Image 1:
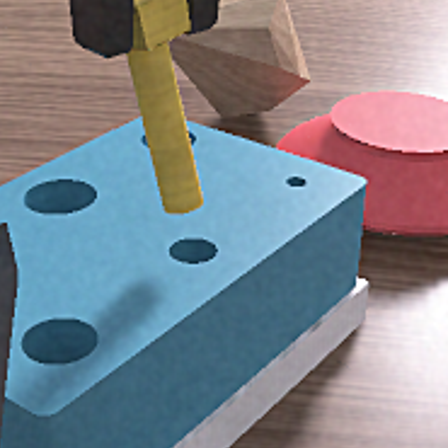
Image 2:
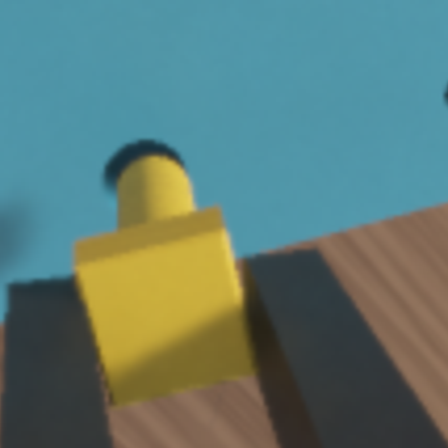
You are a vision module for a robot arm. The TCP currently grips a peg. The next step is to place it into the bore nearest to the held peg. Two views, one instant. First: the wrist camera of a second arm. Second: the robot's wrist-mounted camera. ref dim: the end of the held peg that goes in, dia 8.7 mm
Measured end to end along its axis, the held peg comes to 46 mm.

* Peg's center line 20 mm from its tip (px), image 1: (163, 118)
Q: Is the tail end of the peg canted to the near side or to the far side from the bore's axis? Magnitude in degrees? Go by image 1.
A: Far side, 5°
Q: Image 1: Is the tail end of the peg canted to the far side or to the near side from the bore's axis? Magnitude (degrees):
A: Far side, 5°
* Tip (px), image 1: (183, 205)
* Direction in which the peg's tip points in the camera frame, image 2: [-0.01, -0.37, 0.93]
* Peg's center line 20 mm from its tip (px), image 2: (158, 241)
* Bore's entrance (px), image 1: (193, 250)
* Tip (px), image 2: (153, 193)
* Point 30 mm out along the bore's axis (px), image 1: (192, 123)
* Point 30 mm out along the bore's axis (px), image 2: (179, 299)
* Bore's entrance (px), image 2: (144, 179)
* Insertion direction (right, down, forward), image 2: [-0.12, -0.54, 0.83]
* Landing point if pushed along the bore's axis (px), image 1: (184, 245)
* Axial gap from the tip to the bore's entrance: 10.0 mm
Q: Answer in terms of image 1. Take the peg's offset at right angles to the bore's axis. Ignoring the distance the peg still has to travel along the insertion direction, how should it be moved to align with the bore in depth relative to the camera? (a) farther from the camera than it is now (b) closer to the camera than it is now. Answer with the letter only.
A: b
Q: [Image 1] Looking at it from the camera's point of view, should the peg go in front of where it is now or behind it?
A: front
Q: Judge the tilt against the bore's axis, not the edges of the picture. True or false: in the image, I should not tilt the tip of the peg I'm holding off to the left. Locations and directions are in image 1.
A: False
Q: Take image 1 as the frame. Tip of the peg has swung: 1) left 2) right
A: 2
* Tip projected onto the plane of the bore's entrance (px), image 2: (142, 158)
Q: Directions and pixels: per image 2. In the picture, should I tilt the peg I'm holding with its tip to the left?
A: Yes
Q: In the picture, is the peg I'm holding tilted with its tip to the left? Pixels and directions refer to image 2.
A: No
